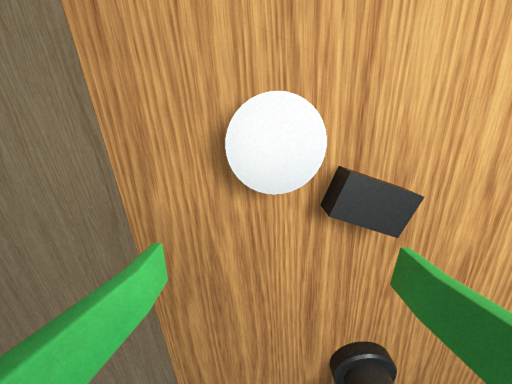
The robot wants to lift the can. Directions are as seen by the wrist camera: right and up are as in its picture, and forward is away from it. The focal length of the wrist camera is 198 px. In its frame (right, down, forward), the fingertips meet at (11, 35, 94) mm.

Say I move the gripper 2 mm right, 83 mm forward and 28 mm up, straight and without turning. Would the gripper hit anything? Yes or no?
No
